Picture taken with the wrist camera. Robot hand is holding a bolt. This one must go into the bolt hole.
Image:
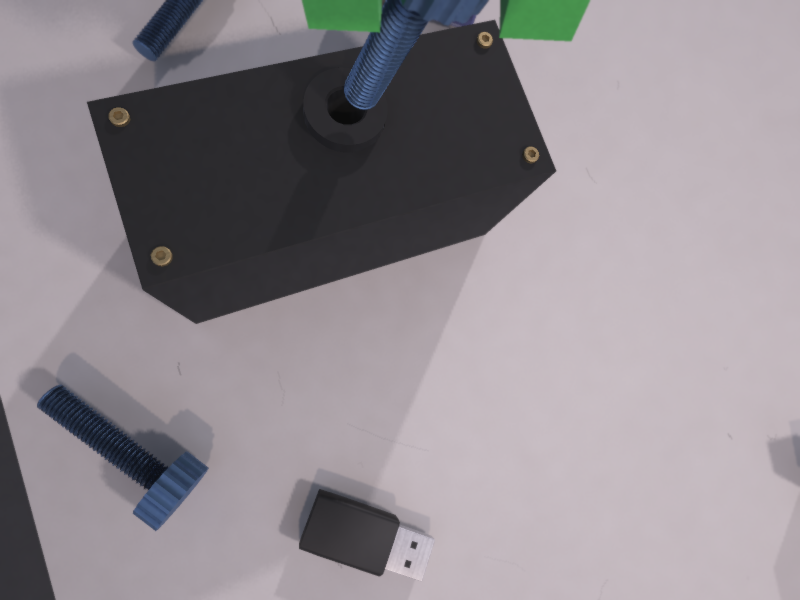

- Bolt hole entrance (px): (346, 105)
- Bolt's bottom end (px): (360, 93)
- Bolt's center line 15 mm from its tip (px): (383, 52)
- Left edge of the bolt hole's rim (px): (326, 101)
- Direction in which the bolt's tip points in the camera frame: [-0.36, 0.14, 0.92]
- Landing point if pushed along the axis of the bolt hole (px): (358, 107)
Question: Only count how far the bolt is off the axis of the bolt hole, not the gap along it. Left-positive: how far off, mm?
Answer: -2.7 mm
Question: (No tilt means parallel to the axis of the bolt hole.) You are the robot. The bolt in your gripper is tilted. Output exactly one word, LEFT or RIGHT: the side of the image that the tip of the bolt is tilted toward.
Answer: LEFT
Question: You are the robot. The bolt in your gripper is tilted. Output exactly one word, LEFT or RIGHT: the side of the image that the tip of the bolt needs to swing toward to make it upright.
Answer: RIGHT
